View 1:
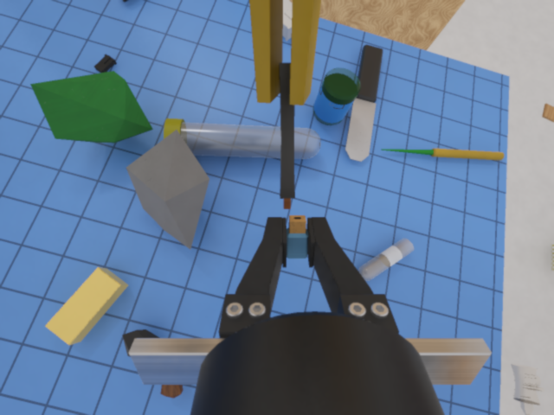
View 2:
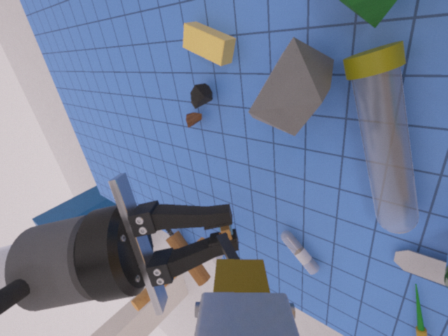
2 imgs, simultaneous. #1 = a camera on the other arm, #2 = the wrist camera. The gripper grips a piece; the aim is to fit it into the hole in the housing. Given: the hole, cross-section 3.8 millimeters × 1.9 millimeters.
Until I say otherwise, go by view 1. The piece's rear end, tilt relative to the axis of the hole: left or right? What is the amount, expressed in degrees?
1° left
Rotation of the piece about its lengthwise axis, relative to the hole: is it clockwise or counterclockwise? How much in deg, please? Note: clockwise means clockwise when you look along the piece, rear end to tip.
Unclear from this view: somewhere between 20° clockwise and 27° counterclockwise. A closer look or another angle would help.
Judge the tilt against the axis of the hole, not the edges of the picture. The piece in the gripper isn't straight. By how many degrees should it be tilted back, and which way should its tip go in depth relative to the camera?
10°, tip away from the camera
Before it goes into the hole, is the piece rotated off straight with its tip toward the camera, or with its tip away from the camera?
It's rotated with its tip toward the camera.
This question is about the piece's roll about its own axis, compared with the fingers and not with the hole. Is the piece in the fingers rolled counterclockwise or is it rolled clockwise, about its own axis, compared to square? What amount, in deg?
Unclear from this view: probably between 4° counterclockwise and 52° counterclockwise. A closer look or another angle would help.
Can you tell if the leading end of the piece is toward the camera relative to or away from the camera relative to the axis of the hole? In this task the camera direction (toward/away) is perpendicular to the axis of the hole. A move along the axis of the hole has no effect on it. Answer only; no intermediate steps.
Toward
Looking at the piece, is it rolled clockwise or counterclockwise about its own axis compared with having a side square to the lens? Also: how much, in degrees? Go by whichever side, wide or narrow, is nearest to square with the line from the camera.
Unclear from this view: somewhere between 53° clockwise and 12° counterclockwise. A closer look or another angle would help.
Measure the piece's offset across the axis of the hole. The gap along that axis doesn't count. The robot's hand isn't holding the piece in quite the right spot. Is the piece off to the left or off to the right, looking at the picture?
It's off to the left.
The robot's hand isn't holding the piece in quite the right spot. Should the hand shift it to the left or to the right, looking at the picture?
It should shift it to the right.
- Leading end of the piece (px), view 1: [287, 208]
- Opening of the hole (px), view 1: [297, 218]
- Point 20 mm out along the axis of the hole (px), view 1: [298, 182]
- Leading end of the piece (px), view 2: [220, 234]
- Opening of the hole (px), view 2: [226, 235]
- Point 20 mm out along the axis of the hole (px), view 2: [228, 249]
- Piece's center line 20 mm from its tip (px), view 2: [227, 247]
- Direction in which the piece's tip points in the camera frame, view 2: [-0.23, -0.17, 0.96]
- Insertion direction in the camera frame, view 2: [-0.07, -0.22, 0.97]
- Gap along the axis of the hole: 7 mm
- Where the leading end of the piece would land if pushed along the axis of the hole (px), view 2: [219, 230]
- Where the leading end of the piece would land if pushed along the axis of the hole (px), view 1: [286, 221]
